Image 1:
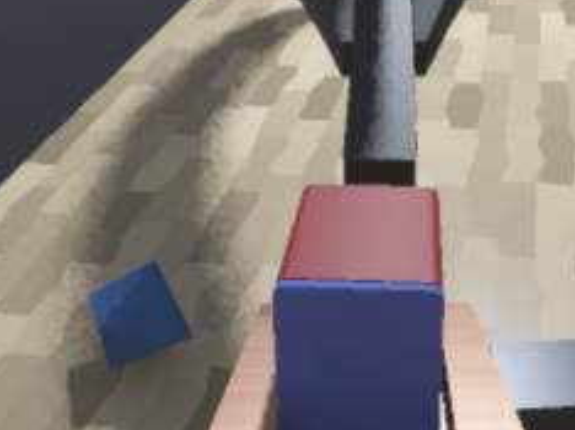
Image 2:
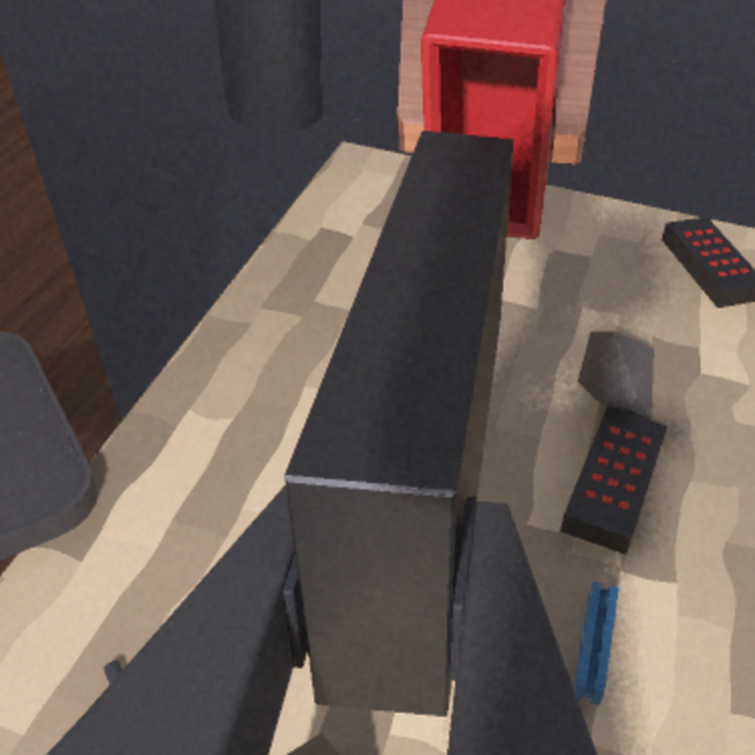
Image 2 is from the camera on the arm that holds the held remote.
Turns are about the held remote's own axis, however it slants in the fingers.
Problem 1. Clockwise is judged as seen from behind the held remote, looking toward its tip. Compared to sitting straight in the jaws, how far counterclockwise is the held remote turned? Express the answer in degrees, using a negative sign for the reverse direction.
0
